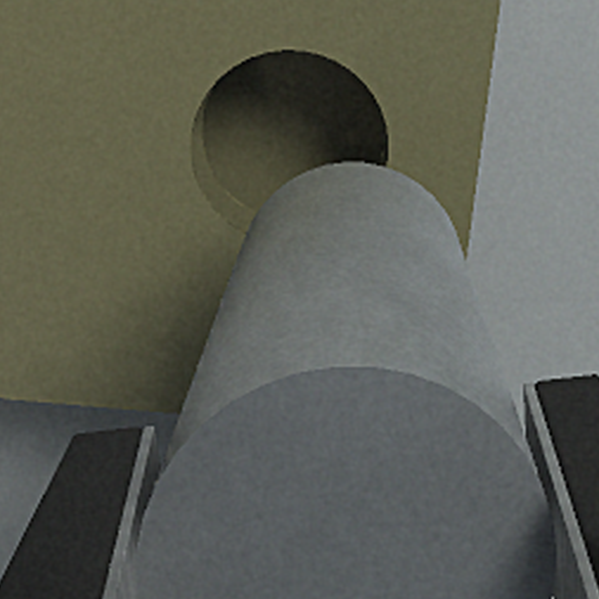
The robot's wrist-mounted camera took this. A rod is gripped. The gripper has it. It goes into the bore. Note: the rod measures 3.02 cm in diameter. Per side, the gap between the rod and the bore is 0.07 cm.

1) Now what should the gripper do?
Move the rod 9.4 mm left and 11.1 mm up in the image. Then guide it straight in.
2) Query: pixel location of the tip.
[351, 272]
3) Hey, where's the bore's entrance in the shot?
[290, 148]
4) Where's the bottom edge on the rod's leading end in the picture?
[352, 380]
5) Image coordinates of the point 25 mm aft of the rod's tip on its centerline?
[351, 334]
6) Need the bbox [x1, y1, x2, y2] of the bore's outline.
[190, 50, 388, 244]
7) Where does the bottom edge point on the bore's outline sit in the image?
[291, 244]
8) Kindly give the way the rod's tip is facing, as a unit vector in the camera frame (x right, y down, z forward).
[-0.08, -0.11, 0.99]
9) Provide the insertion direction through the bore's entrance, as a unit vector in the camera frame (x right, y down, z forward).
[-0.09, -0.11, 0.99]
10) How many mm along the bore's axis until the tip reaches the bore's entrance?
Can't tell exactly when looking along the axis: probably 16 to 37 mm. A side view would help.
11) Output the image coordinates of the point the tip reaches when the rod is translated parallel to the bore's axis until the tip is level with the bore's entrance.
[349, 214]
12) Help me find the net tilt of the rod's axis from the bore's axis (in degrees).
1
